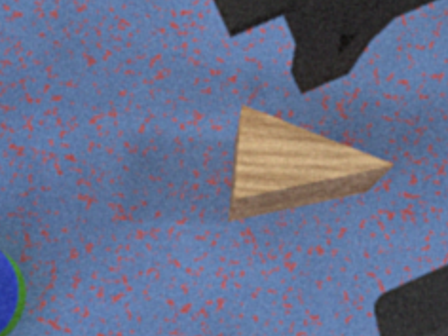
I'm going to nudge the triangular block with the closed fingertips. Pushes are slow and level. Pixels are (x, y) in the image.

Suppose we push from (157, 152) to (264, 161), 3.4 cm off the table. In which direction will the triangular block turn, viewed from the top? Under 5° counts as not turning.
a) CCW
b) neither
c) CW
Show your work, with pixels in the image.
In the image, it goes mostly right.
The center of mass is at (282, 171). Projected to the push's height, it's at (286, 163).
The push's line passes through the center of mass.
Pushing right, through the center of mass, slides it with almost no turn.
Answer: b
